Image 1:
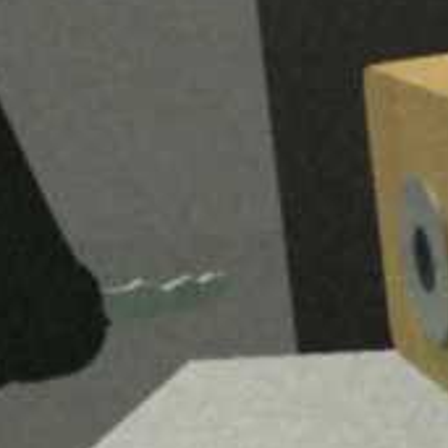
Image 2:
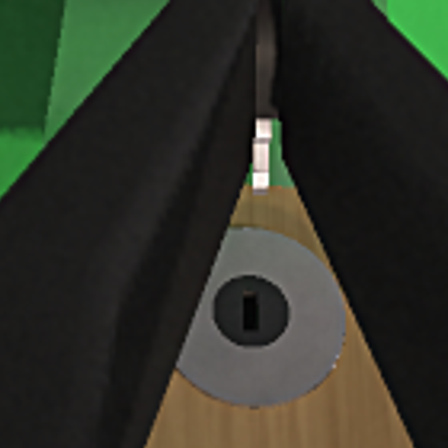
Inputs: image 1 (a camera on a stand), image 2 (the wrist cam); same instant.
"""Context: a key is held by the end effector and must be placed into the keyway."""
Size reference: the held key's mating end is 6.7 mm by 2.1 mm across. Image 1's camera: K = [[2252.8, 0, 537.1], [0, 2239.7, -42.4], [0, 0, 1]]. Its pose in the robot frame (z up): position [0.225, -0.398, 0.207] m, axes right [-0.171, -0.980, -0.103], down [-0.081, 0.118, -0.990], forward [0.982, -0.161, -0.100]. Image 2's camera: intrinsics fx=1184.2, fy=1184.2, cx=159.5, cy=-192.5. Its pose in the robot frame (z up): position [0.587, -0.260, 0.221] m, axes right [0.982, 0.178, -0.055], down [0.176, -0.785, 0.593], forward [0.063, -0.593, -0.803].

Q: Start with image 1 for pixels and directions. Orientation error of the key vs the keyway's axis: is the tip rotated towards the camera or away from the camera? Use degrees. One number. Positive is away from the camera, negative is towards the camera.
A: +1.5
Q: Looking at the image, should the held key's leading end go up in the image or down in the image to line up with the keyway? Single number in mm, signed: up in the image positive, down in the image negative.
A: -2.4
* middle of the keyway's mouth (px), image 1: (423, 259)
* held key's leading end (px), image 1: (229, 281)
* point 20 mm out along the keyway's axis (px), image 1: (318, 278)
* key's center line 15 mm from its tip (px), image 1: (145, 298)
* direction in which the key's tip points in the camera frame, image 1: [0.92, -0.15, 0.36]
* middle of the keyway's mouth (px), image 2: (250, 310)
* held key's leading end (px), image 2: (260, 188)
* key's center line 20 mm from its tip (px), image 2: (263, 95)
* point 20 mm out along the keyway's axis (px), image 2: (256, 238)
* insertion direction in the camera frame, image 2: [0.00, 0.80, 0.59]
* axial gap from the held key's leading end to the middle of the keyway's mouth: 36.1 mm
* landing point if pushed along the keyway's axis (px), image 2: (248, 325)
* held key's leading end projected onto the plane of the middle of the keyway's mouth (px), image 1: (423, 246)
